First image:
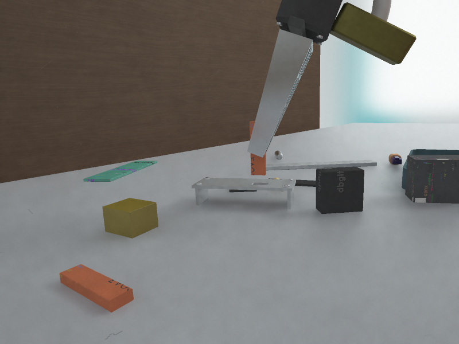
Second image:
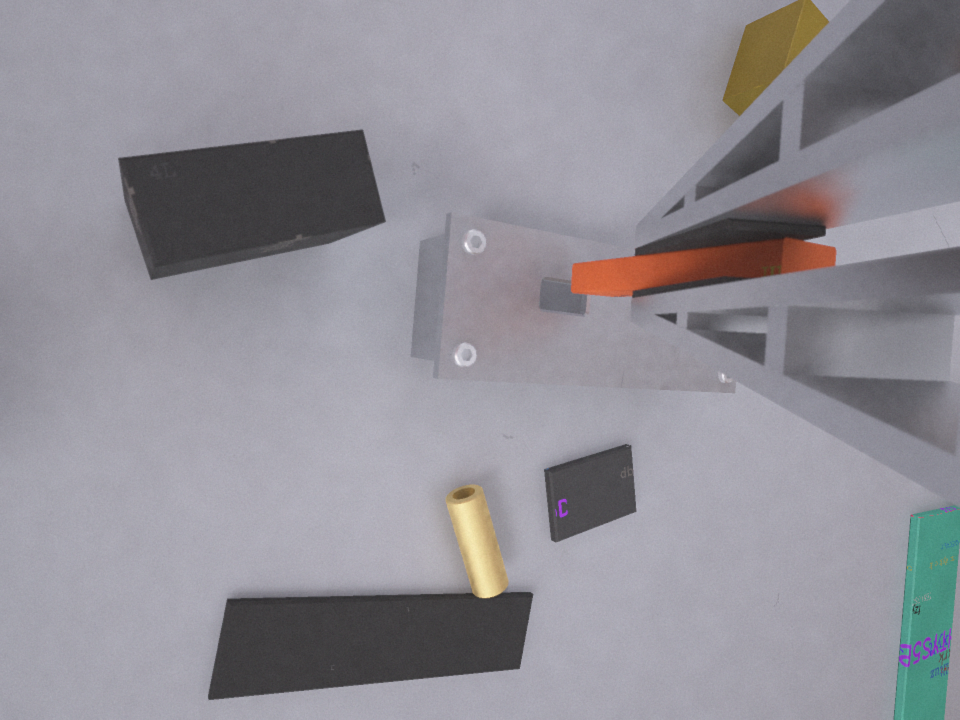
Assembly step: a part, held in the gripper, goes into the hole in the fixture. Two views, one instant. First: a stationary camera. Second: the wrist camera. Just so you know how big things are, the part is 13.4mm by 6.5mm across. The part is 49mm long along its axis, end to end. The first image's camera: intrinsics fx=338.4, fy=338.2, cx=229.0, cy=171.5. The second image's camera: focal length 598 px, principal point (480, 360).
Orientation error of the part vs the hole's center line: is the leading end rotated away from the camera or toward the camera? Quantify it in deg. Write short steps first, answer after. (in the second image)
Leading end at (595, 280)
30 mm back along its center line: (706, 272)
If it were straight, that would be at (706, 272)
The difference has a component of 0.0 px toward the camera
At about 3.85 px/mm, that's 0.0 / 3.85 = 0.0 mm
Its rear end leans asin(0.0 / 30) = 0° that way
=> 0°
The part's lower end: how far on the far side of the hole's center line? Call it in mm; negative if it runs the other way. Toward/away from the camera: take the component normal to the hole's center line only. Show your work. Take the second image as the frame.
The second image: leading end at (595, 280), hole at (565, 297)
The first image: leading end at (258, 174), hole at (260, 183)
Let g be the gap along the axis, d the offset away from the second image's camera, and s the offset downward in the second image
s ≈ -3.4 mm
In the second image it looks 6.6 mm out along the axis: 0.61 g + 0.79 d + 0.02 s = 6.6
In the first image it looks 8.6 mm out along the axis: 0.97 g + 0.01 d + 0.23 s = 8.6
Solving: g = 9.7 mm, d = 1.0 mm
=> 1.0
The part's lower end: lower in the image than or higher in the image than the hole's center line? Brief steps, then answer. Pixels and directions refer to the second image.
Leading end at (595, 280), hole at (565, 297)
Gap along the axis ≈ 9.6 mm
Pushed straight in, it lands at (568, 282)
Its miss has a component of 14.5 px up in the image
Scale that way ≈ 4.27 px/mm
Offset = 14.5 / 4.27 = 3.4 mm
=> Higher
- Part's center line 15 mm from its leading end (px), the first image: (258, 158)
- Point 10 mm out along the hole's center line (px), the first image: (259, 173)
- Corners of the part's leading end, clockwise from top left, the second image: (572, 262), (619, 268), (617, 297), (570, 292)
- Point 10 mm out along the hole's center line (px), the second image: (593, 296)
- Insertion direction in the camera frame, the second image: [-0.49, -0.06, 0.87]
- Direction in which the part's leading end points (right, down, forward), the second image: [-0.49, -0.06, 0.87]
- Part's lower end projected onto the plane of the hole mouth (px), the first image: (258, 184)
